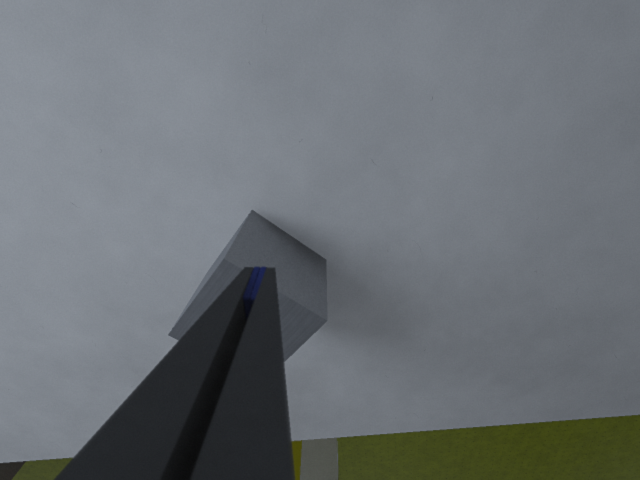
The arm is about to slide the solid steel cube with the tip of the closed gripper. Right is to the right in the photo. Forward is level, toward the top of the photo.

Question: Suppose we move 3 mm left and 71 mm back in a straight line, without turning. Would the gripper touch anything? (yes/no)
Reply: no
